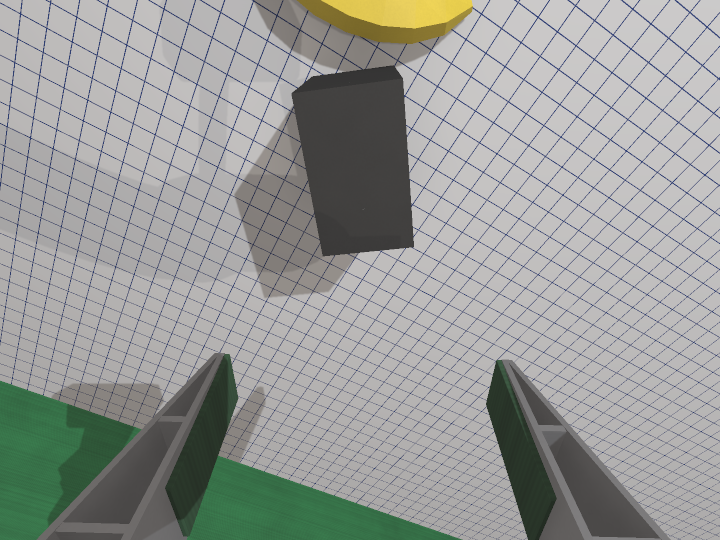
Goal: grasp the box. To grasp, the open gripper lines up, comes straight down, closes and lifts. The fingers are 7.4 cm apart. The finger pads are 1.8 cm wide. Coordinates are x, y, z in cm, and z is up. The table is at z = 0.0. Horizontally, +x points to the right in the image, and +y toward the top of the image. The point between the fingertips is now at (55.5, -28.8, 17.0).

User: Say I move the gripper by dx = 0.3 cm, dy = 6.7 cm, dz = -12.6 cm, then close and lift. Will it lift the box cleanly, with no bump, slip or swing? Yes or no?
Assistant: Yes

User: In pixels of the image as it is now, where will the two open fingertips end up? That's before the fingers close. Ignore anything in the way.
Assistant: (295, 77) and (452, 80)

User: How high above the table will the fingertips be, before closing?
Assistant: 4.4 cm

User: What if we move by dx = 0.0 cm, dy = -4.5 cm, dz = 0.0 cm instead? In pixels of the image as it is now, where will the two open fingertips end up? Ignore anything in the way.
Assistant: (254, 472) and (469, 478)

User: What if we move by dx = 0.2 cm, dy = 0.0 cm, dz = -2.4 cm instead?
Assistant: (261, 325) and (479, 329)
